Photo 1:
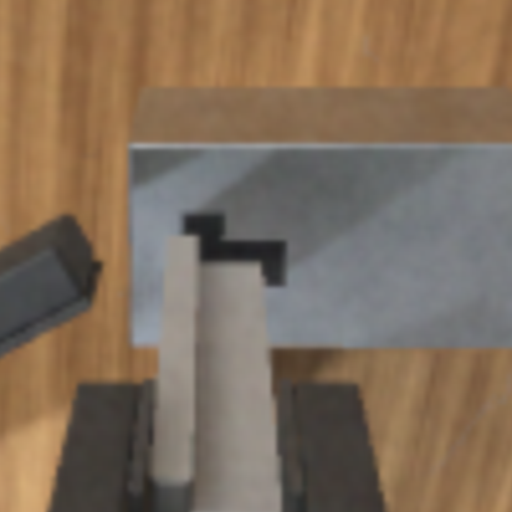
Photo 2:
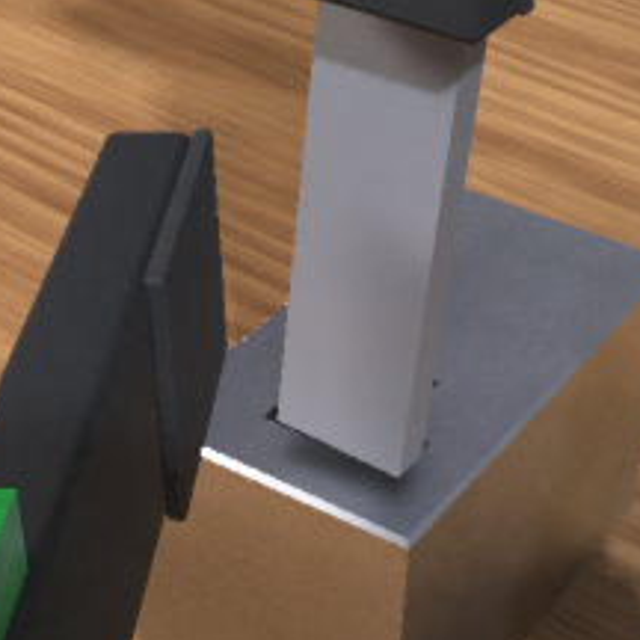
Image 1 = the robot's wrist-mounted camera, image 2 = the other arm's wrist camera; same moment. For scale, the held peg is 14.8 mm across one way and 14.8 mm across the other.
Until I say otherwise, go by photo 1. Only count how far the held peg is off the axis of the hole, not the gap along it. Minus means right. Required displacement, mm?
-3 mm
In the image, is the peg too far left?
Yes
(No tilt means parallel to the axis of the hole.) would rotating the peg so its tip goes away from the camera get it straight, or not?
yes
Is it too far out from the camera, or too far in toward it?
Too far out from the camera, 2 mm.
